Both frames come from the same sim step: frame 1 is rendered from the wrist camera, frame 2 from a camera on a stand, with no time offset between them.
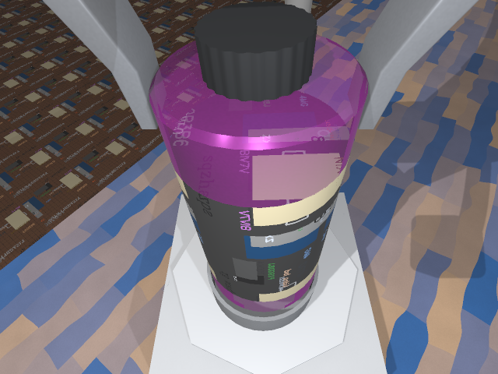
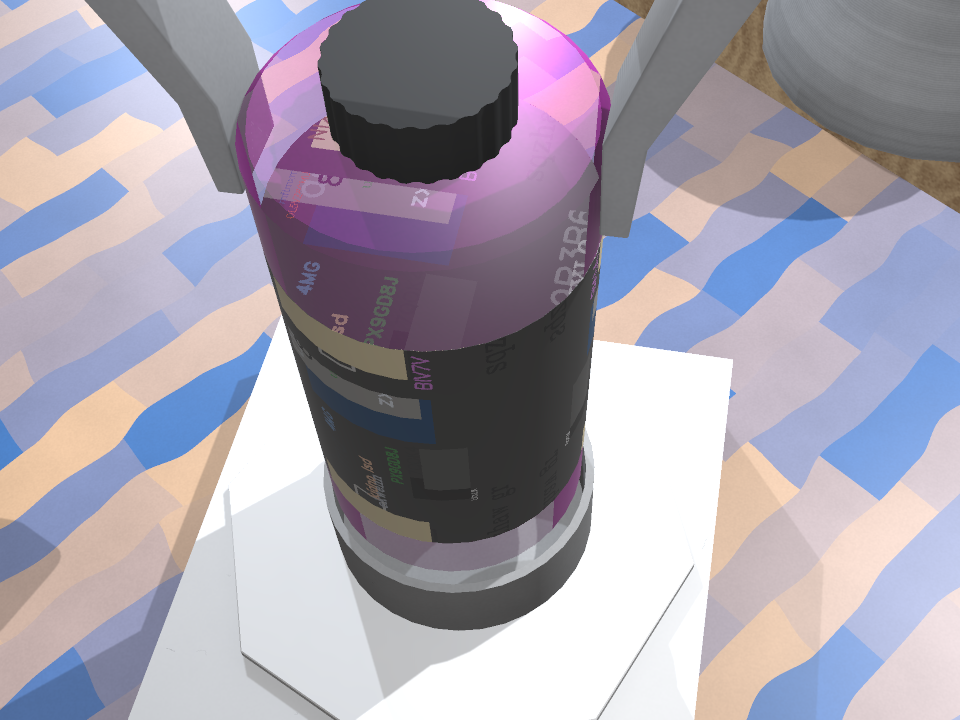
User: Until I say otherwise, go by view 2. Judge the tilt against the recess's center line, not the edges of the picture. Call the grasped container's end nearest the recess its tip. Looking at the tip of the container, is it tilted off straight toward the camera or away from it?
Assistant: Away
